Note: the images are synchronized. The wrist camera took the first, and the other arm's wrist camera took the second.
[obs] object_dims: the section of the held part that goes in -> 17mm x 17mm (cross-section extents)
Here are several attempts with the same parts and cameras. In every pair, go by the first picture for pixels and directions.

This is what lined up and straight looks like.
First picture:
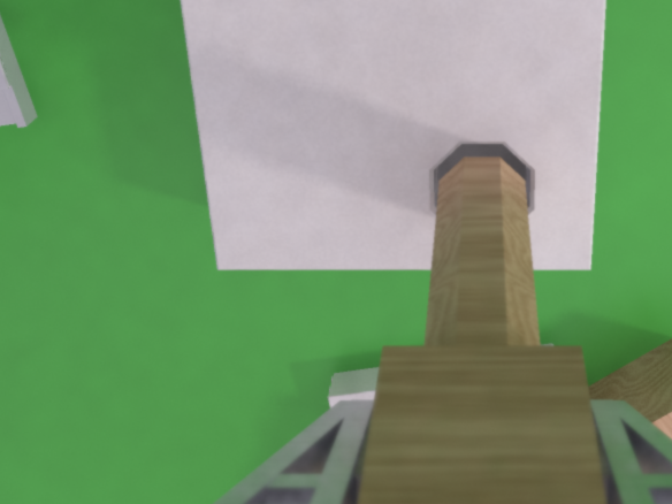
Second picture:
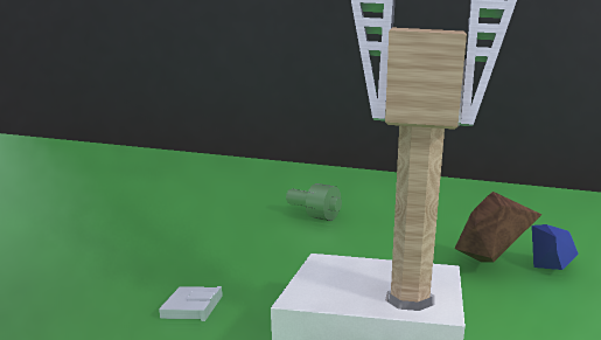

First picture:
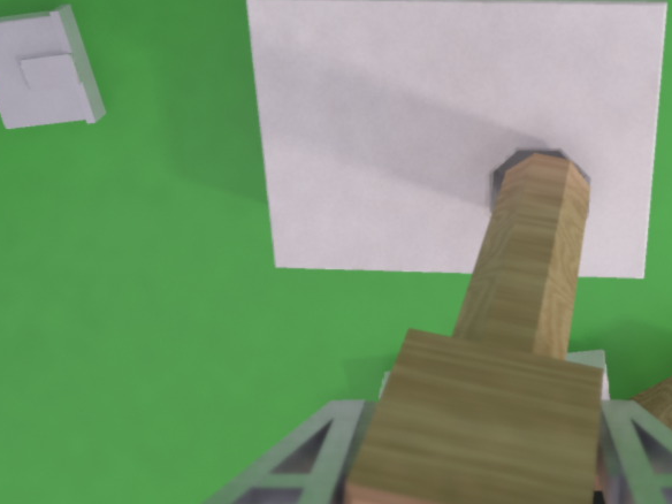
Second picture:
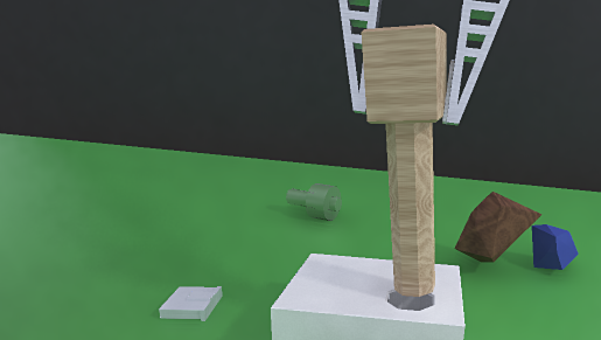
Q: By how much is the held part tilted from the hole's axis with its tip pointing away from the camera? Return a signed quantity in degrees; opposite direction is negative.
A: 0
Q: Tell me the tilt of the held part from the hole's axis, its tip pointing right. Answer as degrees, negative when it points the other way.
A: 6
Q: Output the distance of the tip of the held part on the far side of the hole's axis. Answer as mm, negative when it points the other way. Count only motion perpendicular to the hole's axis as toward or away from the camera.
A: -2
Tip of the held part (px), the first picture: [545, 195]
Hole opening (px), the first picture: [537, 196]
